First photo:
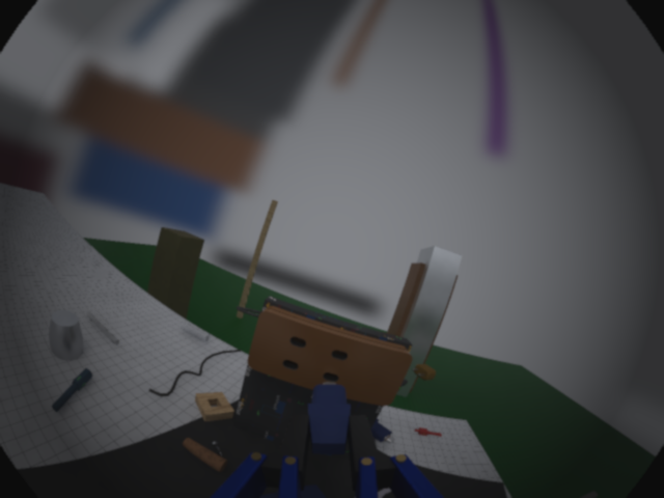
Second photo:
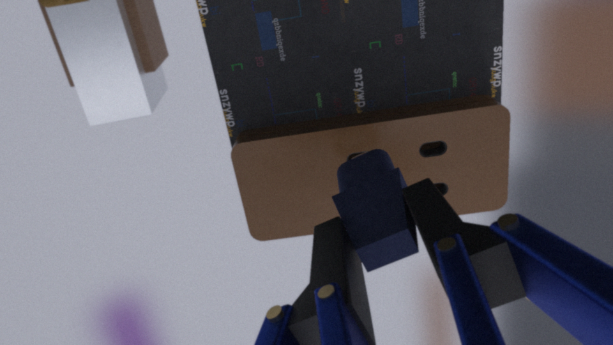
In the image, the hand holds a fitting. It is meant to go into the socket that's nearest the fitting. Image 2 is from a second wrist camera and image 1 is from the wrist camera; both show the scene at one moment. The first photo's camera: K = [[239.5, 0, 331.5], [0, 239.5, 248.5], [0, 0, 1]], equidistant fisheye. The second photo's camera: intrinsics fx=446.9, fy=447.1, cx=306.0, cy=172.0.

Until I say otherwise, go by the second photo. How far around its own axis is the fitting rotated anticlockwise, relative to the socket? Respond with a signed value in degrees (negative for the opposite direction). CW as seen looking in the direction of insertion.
18
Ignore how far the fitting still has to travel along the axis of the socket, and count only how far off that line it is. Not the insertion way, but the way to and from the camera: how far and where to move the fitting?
3.0 mm farther from the camera
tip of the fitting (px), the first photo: [329, 384]
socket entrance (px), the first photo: [330, 377]
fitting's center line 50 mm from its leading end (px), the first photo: [329, 426]
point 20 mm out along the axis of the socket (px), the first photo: [330, 390]
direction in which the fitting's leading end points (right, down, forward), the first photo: [0.00, 0.01, 1.00]
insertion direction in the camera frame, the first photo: [0.00, 0.01, 1.00]
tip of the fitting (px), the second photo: [361, 159]
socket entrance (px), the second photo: [360, 159]
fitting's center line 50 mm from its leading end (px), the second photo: [377, 217]
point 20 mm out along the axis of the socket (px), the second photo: [365, 178]
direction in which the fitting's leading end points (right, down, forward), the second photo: [0.00, -0.42, 0.91]
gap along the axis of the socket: 7.2 mm
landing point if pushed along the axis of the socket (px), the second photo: [359, 153]
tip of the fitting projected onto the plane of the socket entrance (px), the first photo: [329, 380]
